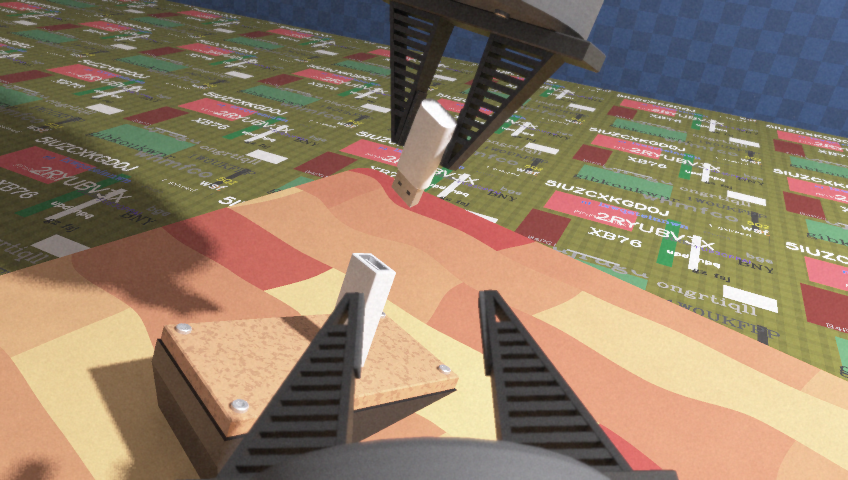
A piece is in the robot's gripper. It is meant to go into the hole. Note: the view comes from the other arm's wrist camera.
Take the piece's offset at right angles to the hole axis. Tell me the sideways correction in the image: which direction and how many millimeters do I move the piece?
Left, 3 mm
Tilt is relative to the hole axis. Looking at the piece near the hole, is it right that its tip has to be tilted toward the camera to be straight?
Yes
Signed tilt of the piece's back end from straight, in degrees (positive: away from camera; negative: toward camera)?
-34°
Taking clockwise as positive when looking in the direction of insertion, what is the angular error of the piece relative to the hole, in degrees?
-10°
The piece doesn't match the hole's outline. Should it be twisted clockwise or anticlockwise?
clockwise
